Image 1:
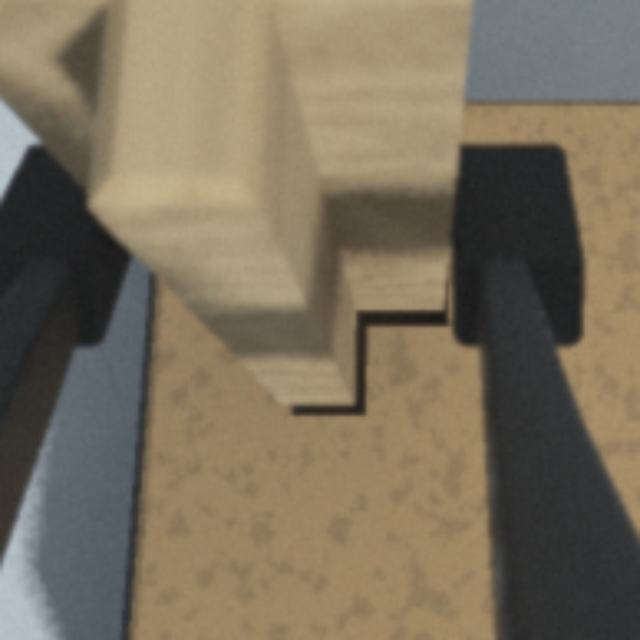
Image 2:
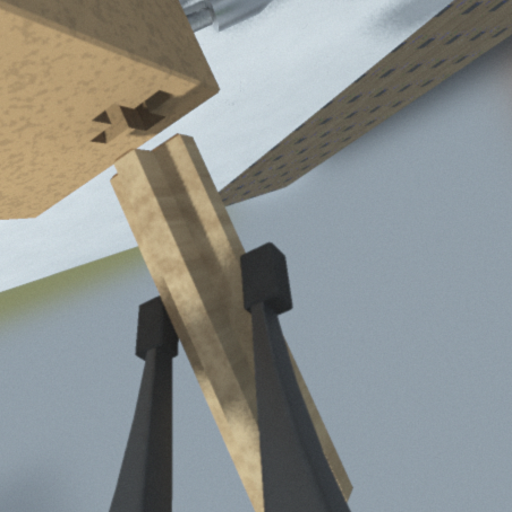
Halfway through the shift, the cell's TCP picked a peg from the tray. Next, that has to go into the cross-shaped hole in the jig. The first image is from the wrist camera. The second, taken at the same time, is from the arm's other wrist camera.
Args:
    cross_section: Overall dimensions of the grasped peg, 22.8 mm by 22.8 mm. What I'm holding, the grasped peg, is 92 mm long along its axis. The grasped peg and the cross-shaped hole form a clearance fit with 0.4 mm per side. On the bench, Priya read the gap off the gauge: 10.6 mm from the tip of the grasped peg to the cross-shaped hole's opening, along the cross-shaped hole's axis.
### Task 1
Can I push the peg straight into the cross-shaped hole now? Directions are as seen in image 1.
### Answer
Yes. It's lined up and straight, so slide it straight in.
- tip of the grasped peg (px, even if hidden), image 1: (322, 274)
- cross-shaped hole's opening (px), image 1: (332, 289)
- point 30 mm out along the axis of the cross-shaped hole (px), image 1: (312, 235)
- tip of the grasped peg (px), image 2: (148, 155)
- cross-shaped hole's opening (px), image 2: (131, 118)
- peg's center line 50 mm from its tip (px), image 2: (232, 341)
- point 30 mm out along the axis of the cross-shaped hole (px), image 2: (180, 226)
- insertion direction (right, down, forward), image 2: [-0.41, -0.91, 0.08]
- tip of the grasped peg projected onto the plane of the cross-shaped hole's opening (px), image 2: (131, 117)
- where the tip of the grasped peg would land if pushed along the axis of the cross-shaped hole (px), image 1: (328, 291)
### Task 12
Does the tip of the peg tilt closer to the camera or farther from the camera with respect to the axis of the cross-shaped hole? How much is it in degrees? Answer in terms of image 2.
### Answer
0°
